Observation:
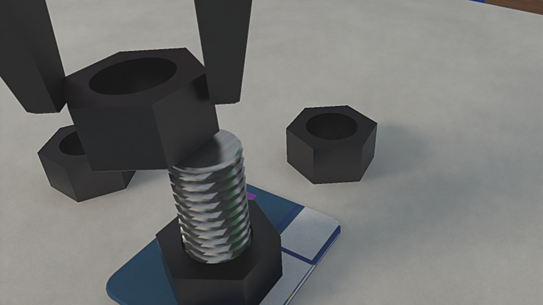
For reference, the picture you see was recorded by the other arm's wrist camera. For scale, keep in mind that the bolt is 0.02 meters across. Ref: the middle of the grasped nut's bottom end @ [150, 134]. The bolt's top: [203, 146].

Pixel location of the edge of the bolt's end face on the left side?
[167, 153]
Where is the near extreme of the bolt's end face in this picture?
[209, 167]
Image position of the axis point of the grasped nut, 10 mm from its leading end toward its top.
[140, 100]
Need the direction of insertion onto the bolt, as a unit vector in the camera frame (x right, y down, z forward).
[0.04, 0.82, 0.57]
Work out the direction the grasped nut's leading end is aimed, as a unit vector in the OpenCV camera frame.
[0.09, 0.82, 0.56]
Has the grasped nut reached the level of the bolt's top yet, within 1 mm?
yes
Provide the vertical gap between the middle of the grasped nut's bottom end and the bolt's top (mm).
1
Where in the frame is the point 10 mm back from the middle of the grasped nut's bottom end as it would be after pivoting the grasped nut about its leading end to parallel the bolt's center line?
[142, 100]
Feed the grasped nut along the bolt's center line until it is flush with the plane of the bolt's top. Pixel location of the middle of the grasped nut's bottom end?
[151, 137]
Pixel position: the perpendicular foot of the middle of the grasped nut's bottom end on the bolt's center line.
[203, 143]
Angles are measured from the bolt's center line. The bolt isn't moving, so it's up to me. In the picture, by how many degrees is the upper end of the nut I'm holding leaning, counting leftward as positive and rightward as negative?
2°
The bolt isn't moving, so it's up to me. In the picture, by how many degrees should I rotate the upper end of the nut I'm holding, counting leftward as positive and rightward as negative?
-2°
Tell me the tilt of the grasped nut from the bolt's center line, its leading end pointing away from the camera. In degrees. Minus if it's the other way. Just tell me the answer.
-1
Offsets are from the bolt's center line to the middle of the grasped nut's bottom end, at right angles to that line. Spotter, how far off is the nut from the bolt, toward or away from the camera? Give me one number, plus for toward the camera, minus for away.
-9 mm
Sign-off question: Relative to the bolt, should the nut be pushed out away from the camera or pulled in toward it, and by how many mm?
In toward the camera, 9 mm
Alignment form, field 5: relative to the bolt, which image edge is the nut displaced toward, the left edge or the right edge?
Left edge
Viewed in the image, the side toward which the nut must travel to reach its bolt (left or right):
Right
